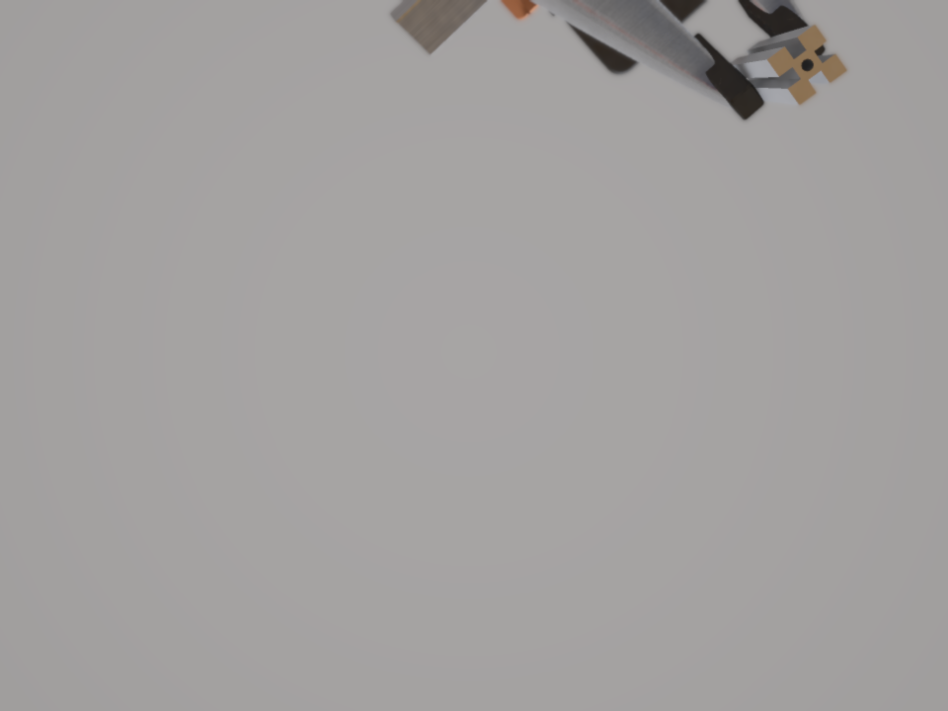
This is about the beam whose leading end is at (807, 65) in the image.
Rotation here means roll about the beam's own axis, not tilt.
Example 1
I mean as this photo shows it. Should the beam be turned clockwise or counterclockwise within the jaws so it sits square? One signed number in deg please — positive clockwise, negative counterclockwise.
-4.9
